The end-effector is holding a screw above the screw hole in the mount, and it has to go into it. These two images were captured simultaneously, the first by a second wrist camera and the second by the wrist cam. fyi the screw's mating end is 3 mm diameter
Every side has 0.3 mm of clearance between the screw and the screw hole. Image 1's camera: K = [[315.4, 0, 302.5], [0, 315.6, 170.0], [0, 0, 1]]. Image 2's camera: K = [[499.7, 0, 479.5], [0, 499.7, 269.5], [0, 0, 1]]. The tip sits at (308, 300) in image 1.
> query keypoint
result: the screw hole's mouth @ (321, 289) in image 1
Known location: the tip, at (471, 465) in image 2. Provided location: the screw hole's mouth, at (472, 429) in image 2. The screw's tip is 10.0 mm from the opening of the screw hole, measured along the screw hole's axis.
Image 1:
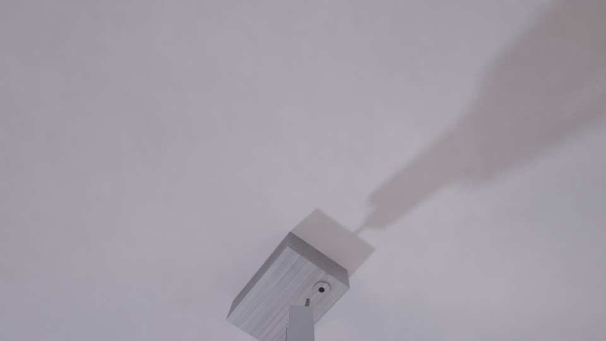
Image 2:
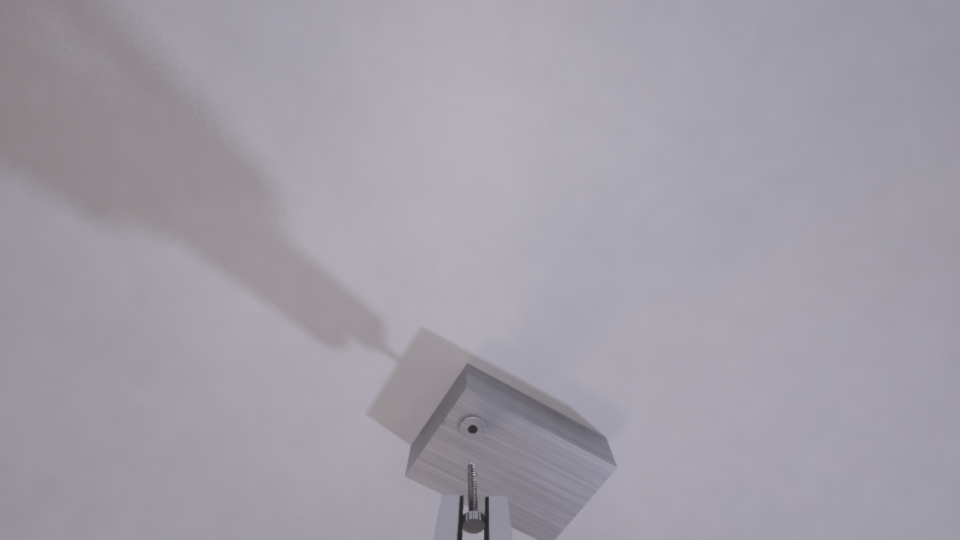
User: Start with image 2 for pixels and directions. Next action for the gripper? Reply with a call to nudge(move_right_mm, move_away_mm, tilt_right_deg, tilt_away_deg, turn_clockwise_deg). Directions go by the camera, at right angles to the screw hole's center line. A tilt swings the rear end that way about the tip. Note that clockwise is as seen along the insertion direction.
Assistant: nudge(0.1, -7.3, -2, -8, 0)
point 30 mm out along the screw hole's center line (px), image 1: (321, 331)
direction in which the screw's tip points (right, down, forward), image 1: [0.19, -0.32, 0.93]
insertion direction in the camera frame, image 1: [0.05, -0.30, 0.95]
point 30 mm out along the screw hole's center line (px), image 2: (471, 493)
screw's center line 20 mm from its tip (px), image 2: (473, 519)
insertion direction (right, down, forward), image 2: [0.00, -0.33, 0.94]
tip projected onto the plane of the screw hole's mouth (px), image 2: (472, 446)
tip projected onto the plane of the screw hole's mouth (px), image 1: (308, 288)
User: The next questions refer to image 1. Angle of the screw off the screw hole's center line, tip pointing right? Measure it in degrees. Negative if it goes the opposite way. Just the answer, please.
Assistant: 8
